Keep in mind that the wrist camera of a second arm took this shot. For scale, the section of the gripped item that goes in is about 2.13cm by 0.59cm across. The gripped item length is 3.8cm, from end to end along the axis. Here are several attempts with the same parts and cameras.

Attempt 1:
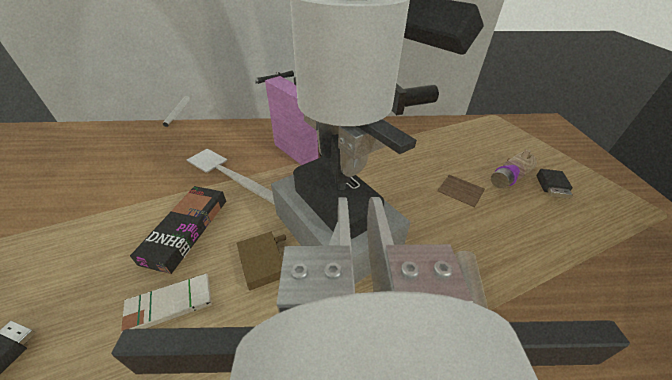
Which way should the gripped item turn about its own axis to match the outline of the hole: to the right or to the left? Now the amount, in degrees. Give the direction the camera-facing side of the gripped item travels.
25° right

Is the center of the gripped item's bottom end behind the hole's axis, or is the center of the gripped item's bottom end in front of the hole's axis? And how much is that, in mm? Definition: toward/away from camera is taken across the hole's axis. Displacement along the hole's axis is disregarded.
5.2 mm in front

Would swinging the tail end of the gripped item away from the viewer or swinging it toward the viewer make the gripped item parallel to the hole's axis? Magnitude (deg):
2° away

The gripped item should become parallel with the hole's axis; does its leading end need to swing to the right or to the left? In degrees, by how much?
2° right
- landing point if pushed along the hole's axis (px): [339, 183]

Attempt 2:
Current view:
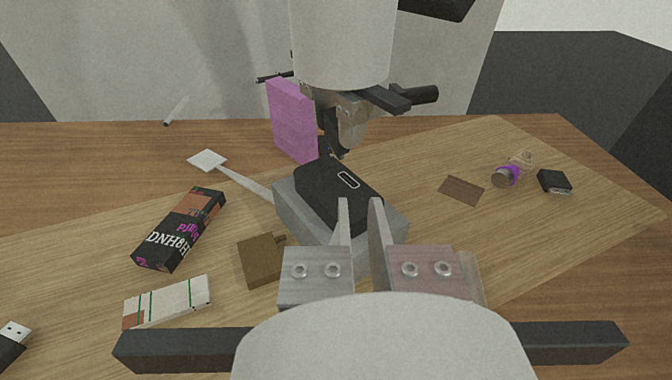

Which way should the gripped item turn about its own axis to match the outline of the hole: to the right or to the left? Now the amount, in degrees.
9° right

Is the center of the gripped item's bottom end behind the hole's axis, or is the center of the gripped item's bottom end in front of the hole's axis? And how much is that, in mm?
15.8 mm behind

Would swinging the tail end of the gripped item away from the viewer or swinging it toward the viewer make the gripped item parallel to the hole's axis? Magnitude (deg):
18° away

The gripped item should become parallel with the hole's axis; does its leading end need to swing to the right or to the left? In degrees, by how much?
1° right
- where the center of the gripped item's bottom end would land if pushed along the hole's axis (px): [336, 167]

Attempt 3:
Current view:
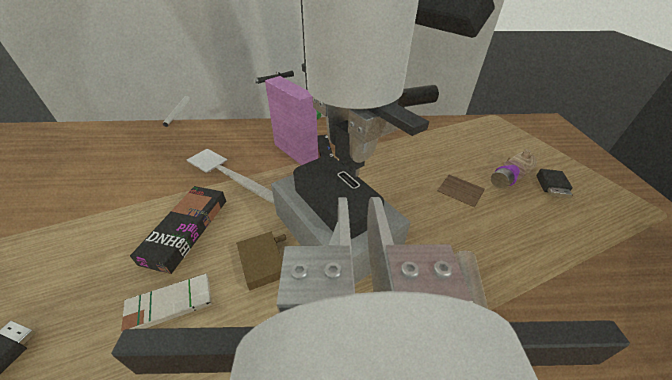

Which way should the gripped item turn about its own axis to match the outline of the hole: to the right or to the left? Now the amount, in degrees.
0°

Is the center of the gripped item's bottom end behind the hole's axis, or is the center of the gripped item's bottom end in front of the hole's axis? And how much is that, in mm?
0.0 mm

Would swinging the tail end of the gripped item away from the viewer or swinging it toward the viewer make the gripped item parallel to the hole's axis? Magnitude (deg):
0°

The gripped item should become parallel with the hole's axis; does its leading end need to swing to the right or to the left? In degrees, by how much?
0°
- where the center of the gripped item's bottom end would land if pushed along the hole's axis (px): [348, 179]

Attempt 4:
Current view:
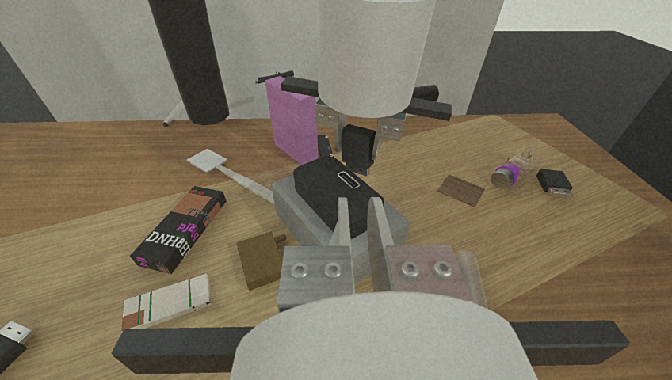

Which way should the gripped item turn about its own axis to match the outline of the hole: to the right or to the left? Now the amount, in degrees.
21° left

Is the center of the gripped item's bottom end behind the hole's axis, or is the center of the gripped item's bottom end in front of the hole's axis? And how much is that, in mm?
4.3 mm behind

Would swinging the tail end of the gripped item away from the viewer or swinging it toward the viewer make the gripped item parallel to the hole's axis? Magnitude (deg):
4° toward

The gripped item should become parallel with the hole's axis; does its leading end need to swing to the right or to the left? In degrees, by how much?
3° left
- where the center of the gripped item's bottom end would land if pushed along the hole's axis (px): [357, 177]

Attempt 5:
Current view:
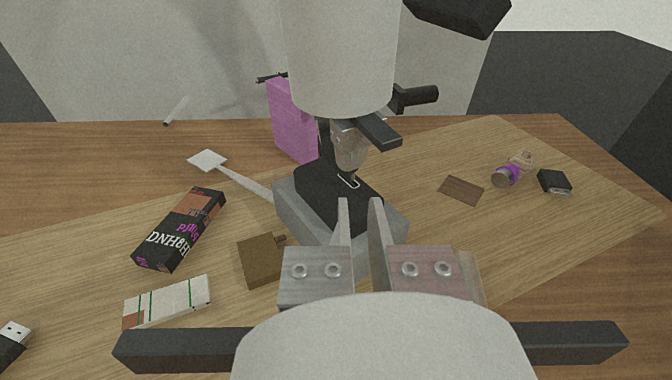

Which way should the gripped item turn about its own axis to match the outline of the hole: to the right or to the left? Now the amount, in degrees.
6° left

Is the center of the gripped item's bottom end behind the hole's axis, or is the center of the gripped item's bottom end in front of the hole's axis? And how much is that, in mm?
7.4 mm in front

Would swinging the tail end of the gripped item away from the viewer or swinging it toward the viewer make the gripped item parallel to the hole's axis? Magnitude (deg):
8° away

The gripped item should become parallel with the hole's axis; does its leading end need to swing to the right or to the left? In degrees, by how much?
8° left
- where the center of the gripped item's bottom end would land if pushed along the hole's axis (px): [343, 185]

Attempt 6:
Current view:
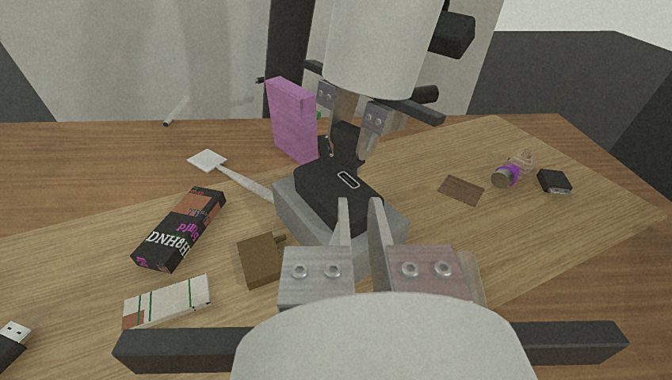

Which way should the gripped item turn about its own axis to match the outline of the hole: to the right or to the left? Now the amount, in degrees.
11° left

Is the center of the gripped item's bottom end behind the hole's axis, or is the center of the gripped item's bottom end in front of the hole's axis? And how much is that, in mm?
0.1 mm behind

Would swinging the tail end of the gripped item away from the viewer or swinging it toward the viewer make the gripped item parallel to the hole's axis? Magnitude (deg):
1° toward

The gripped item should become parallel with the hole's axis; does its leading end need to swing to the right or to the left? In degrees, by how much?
2° left
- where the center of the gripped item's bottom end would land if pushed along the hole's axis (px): [348, 179]

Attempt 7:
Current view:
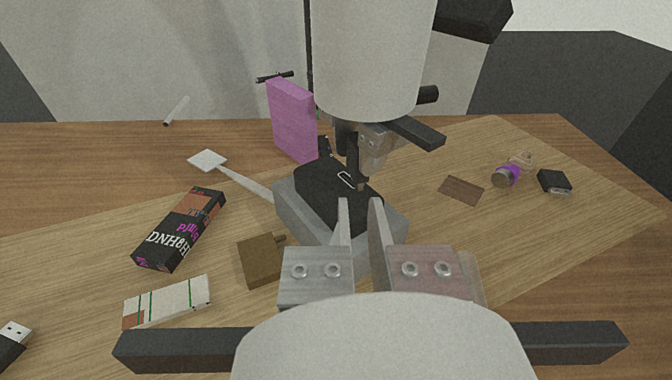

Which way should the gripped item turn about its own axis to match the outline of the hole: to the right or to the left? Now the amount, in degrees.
23° right

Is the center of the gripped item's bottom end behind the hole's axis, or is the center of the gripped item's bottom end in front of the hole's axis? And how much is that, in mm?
15.5 mm in front

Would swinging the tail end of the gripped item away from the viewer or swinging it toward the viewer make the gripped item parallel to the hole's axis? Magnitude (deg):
0°

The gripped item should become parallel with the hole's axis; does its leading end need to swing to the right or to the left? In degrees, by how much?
0°
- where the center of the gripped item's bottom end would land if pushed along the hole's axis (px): [355, 192]
